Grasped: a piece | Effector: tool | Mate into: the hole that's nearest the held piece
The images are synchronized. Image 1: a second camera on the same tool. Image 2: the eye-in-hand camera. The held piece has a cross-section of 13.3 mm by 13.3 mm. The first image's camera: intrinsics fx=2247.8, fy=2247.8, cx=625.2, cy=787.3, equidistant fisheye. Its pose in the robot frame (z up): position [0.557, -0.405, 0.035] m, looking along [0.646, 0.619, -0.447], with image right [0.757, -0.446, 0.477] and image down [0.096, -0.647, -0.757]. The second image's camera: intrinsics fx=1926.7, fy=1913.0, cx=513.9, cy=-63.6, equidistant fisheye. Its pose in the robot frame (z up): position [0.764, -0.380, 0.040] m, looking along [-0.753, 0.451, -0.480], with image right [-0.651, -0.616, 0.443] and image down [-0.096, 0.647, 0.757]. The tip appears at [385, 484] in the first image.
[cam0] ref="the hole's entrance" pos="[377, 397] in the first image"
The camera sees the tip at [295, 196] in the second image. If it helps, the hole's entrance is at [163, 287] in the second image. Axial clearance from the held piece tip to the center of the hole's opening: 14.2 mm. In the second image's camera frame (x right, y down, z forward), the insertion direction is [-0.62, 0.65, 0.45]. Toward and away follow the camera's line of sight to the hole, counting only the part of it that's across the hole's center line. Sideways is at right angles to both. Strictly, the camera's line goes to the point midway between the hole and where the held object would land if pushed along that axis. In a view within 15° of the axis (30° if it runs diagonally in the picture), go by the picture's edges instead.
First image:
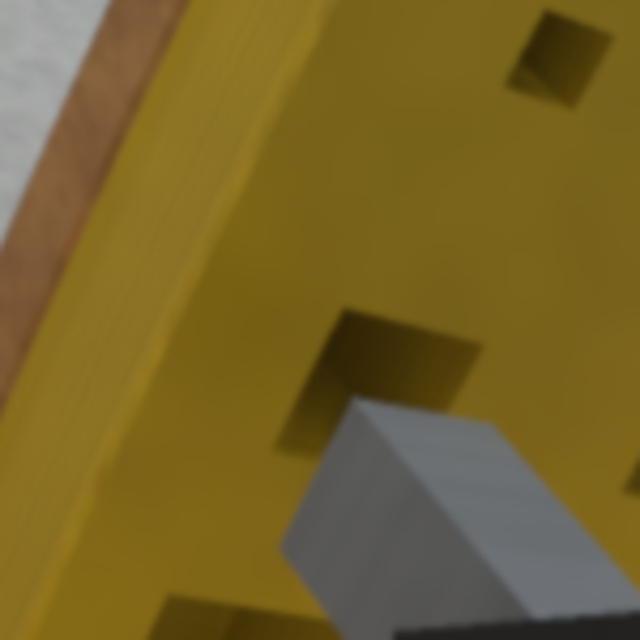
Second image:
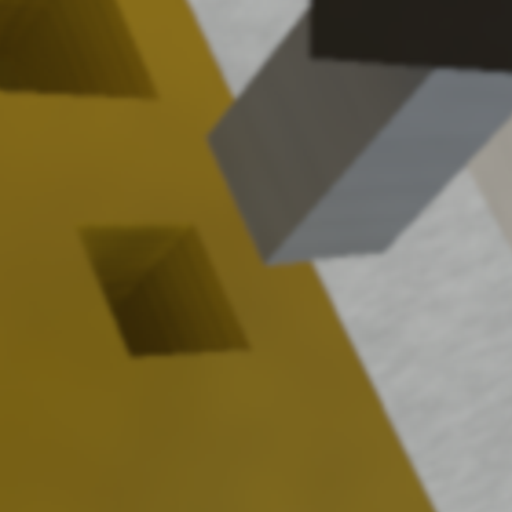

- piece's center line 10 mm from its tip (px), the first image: [447, 562]
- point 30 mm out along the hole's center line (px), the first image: [532, 618]
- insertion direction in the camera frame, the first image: [-0.45, -0.65, 0.62]
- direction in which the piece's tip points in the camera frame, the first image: [-0.52, -0.65, 0.55]
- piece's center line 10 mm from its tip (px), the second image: [352, 129]
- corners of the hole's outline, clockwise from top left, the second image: [74, 224], [194, 223], [251, 349], [130, 357]
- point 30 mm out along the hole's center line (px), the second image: [354, 86]
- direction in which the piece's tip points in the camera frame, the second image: [-0.55, 0.65, 0.53]
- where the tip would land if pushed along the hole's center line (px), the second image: [209, 284]
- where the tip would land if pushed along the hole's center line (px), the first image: [319, 386]
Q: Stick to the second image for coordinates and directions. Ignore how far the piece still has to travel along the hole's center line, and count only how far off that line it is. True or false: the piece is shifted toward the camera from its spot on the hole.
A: False
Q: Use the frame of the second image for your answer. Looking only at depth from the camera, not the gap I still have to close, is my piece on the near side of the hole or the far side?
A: It's on the far side.
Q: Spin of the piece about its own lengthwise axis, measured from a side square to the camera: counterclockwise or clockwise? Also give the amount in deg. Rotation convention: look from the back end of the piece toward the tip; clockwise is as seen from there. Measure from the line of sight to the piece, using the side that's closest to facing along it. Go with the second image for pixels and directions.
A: 34° clockwise
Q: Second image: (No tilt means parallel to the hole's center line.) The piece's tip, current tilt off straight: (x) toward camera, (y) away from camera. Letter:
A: y
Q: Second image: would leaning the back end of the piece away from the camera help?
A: yes
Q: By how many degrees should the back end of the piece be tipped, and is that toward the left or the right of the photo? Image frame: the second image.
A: 3°, toward the right.
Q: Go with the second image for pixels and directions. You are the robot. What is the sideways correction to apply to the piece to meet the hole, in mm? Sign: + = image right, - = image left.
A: -2.8 mm
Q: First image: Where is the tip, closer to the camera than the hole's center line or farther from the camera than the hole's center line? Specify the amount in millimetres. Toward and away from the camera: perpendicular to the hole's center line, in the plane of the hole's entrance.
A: 4.4 mm closer
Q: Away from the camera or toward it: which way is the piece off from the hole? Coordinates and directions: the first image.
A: toward
